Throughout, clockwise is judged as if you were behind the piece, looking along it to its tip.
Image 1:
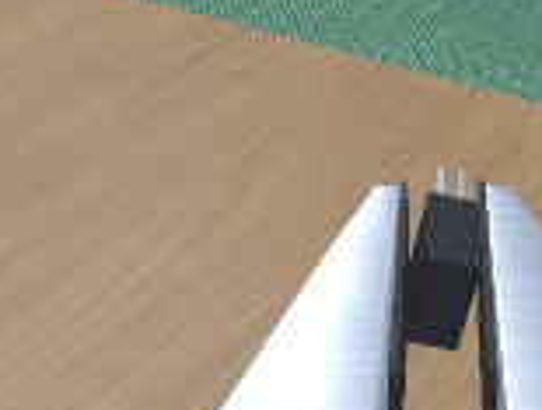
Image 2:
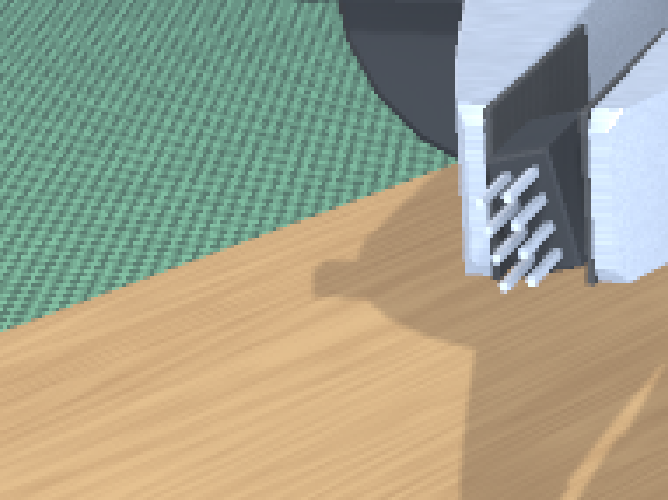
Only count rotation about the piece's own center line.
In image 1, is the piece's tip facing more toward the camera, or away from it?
Away
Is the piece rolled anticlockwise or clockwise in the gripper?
Clockwise
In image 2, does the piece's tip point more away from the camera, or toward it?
Toward
